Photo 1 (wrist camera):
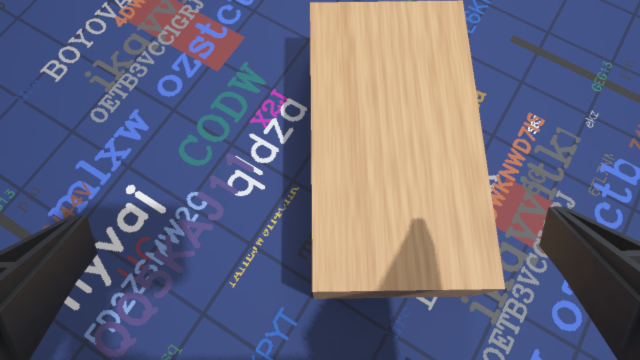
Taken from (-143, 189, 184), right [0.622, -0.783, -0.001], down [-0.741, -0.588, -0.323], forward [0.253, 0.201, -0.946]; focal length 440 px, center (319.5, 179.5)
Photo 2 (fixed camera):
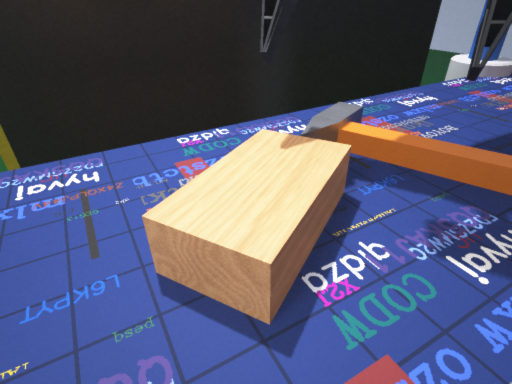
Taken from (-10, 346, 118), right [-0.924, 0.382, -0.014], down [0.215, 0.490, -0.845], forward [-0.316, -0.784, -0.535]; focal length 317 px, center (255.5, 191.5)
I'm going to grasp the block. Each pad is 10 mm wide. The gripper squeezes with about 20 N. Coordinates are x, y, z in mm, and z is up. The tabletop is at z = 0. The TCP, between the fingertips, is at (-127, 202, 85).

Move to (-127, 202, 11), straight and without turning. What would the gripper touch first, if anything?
The block

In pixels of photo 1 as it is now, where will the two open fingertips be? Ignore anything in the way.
(186, 273) and (451, 268)

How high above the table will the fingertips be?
11 mm
